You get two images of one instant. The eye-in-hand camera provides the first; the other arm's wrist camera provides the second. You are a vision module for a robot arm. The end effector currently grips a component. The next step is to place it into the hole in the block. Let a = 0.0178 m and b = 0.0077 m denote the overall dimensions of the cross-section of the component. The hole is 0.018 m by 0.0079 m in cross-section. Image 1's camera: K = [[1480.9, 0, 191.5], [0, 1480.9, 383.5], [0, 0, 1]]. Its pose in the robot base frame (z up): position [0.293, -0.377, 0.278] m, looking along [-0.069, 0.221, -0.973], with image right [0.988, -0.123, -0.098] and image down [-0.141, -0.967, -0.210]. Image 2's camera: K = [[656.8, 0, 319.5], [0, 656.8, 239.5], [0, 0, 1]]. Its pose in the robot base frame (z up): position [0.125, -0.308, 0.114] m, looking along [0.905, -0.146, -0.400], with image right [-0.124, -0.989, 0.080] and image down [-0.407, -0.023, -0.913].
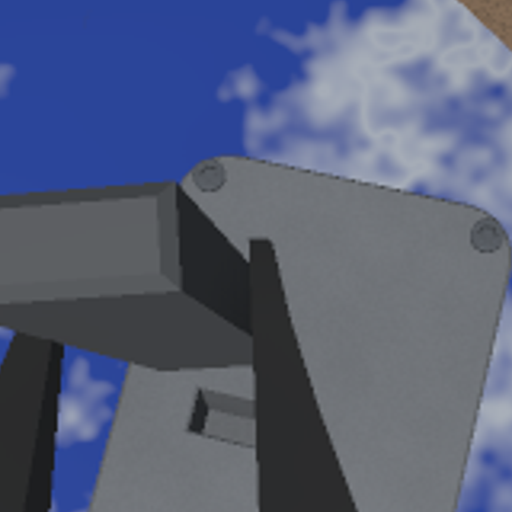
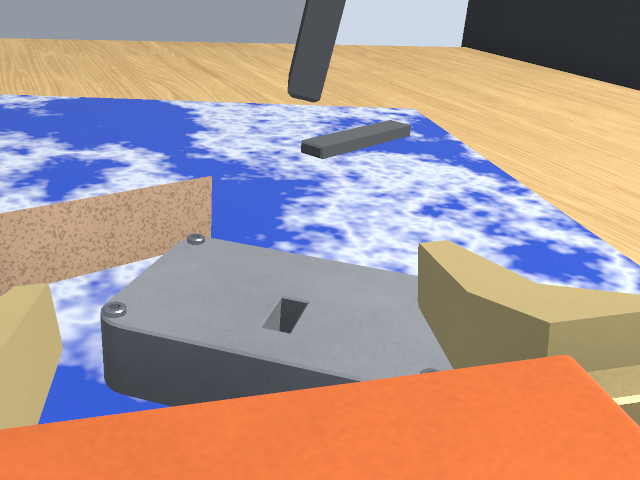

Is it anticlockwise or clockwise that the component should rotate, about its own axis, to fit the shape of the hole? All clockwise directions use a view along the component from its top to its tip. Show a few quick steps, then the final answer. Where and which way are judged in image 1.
Across its tip, its midline runs from (224, 319) to (226, 359)
Matched to the hole, that would run from (229, 320) to (220, 358)
So it's rolled about 17° anticlockwise
Final answer: clockwise
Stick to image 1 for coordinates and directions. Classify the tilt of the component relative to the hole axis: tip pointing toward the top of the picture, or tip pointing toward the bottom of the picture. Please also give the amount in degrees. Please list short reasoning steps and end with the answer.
Tip at (225, 339)
50 mm back along its center line: (165, 306)
If it were straight, that would be at (188, 223)
The difference has a component of 79.9 px toward the bottom of the picture
At about 9.32 px/mm, that's 79.9 / 9.32 = 8.6 mm
Its top leans asin(8.6 / 50) = 10° that way, so its tip points toward the top of the picture
Final answer: 10° up
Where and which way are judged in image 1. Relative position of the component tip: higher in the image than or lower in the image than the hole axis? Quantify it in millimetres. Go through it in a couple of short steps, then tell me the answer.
Tip at (225, 339), hole at (242, 419)
Gap along the axis ≈ 61.2 mm
Pushed straight in, it lands at (251, 422)
Its miss has a component of 2.7 px toward the bottom of the picture
Scale that way ≈ 5.57 px/mm
Offset = 2.7 / 5.57 = 0.5 mm
Final answer: 0.5 mm lower
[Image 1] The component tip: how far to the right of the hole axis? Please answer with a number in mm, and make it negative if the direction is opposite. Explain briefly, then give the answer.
Tip at (225, 339), hole at (242, 419)
Gap along the axis ≈ 61.2 mm
Pushed straight in, it lands at (251, 422)
Its miss has a component of 9.3 px to the right
Scale that way ≈ 5.66 px/mm
Offset = 9.3 / 5.66 = 1.6 mm
Final answer: 1.6
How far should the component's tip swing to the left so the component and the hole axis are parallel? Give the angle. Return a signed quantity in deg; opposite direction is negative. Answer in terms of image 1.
3
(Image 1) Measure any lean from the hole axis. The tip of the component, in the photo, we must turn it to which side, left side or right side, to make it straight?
left
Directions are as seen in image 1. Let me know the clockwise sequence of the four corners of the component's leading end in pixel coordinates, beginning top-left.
(168, 323), (280, 316), (282, 355), (170, 362)
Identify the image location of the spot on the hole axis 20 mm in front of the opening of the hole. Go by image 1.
(234, 397)
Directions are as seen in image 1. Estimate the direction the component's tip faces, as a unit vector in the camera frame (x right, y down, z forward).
[0.15, 0.04, 0.99]
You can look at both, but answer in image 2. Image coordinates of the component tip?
(302, 91)
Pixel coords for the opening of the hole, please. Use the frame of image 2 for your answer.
(285, 313)
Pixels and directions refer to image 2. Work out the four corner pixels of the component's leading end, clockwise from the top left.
(292, 81), (312, 86), (313, 102), (291, 97)
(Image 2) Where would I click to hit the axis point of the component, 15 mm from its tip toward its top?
(317, 29)
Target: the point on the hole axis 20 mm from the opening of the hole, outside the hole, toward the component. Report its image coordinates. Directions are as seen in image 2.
(289, 248)
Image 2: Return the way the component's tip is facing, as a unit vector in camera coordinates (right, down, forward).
[-0.25, 0.87, 0.43]
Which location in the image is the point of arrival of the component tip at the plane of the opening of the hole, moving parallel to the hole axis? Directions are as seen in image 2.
(287, 310)
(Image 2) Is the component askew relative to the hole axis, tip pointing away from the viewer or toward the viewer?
away
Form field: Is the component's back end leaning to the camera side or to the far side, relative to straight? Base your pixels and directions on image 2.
The back end leans 3° to the camera side.
